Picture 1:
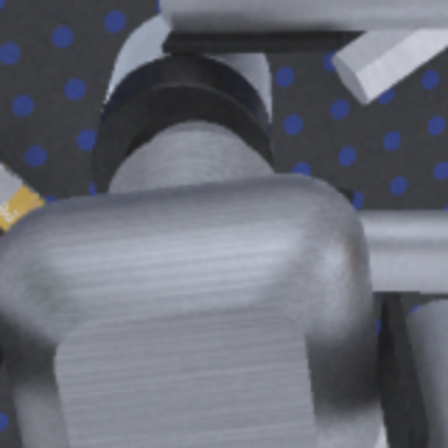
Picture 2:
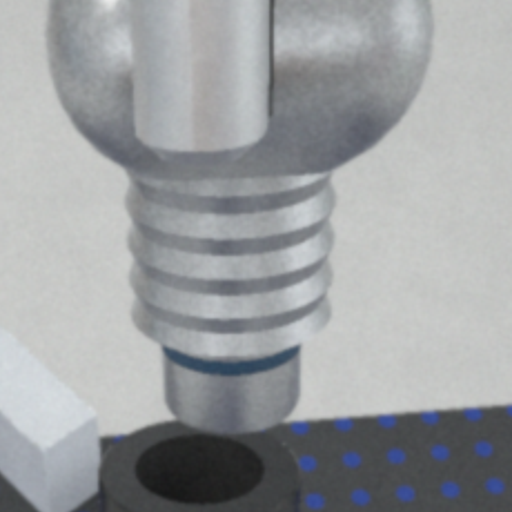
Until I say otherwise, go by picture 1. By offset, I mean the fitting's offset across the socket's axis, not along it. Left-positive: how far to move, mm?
2.2 mm
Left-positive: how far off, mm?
-2.2 mm
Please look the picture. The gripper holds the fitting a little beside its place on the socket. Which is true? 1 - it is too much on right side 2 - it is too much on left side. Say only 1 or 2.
1
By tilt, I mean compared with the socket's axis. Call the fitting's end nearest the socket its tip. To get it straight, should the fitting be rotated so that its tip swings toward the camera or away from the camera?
Away from the camera
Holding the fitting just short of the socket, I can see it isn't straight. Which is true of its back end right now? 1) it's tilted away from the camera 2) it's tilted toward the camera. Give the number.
1
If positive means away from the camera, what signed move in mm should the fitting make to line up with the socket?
+4.3 mm
